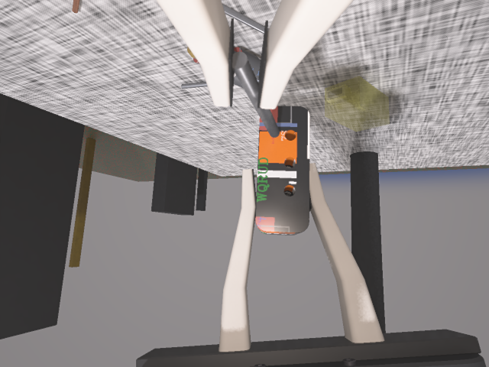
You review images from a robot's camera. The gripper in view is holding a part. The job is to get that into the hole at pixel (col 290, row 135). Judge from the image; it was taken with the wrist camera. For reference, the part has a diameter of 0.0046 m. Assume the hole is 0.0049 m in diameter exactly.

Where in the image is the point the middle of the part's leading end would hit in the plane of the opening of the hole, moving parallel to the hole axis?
(274, 133)
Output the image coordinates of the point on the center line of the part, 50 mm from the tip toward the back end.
(249, 82)
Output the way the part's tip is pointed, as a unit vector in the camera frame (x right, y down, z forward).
[0.25, 0.15, 0.96]
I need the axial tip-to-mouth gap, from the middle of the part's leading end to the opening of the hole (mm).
1.0 mm
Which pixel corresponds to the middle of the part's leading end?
(274, 132)
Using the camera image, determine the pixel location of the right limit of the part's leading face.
(279, 133)
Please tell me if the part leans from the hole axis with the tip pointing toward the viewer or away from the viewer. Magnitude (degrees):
away, 5°
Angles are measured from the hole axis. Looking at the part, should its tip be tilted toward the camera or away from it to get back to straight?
toward
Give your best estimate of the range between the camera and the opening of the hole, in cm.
14.0 cm
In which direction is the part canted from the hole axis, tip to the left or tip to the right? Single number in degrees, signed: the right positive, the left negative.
+9
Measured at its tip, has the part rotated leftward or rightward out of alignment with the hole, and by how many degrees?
Rightward, 9°
